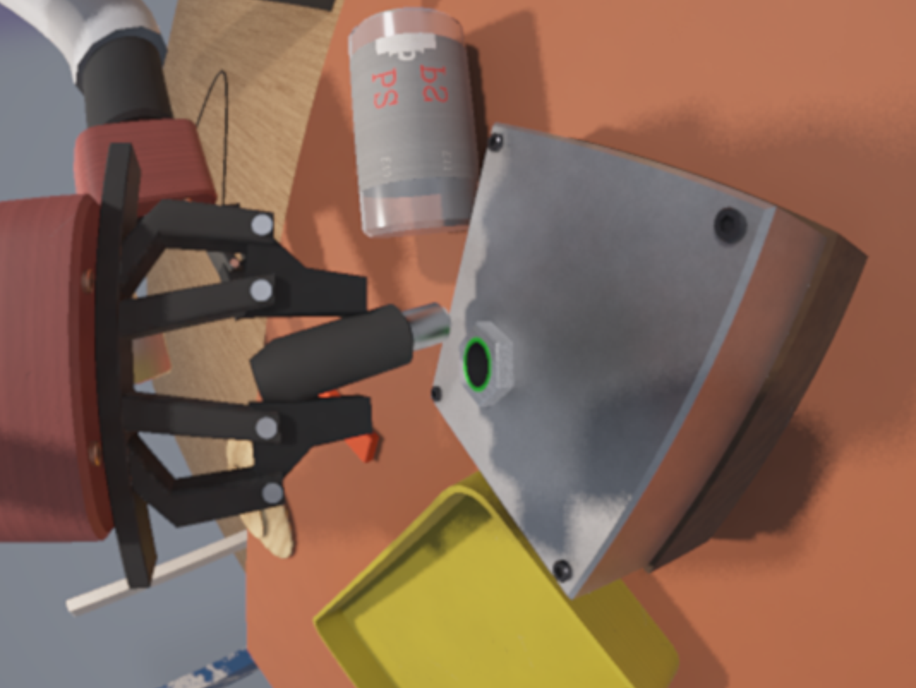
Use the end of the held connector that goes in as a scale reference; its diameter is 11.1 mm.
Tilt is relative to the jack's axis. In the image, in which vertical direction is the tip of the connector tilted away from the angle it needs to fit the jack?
Up

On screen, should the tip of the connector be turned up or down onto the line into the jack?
down

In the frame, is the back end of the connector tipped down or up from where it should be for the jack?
down

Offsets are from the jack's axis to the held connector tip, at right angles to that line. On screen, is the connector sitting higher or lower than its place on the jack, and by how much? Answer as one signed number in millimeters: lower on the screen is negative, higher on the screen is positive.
+11.9 mm

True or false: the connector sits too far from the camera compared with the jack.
True

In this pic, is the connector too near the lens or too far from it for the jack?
Too far

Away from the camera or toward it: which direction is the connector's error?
Away from the camera.
